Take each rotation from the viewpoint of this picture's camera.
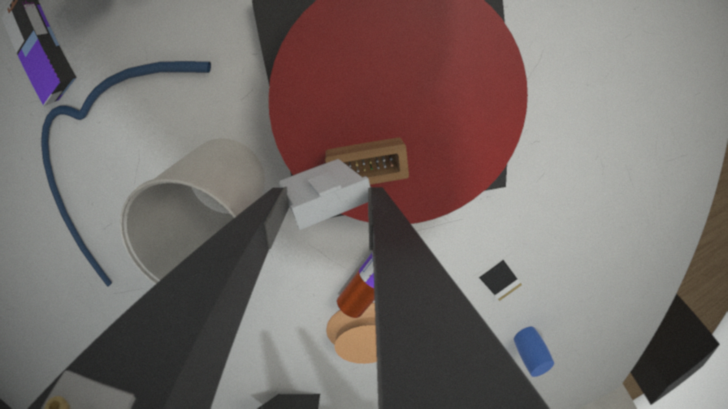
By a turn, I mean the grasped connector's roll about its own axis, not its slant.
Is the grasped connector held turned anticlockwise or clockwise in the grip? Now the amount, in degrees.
11.9° anticlockwise
